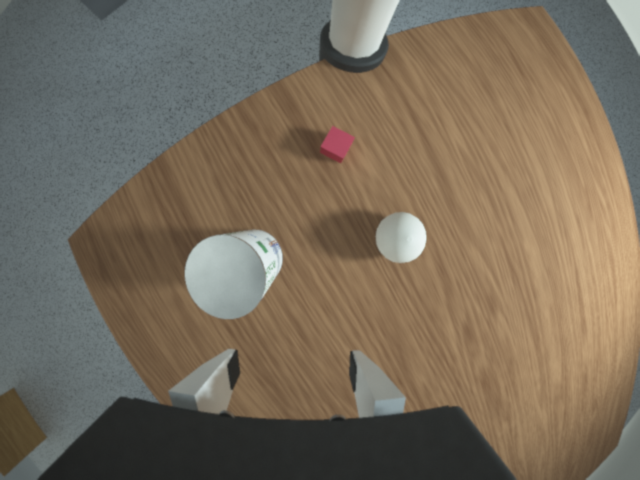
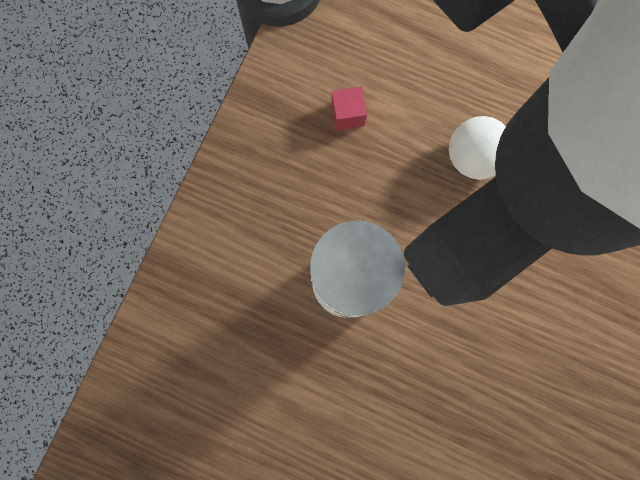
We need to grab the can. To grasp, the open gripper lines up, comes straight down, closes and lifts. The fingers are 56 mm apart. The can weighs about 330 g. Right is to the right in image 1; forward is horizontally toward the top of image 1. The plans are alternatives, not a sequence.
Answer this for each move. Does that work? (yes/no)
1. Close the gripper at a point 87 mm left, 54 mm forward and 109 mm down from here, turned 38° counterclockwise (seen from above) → no
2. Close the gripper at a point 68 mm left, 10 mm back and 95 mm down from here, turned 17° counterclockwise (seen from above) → no
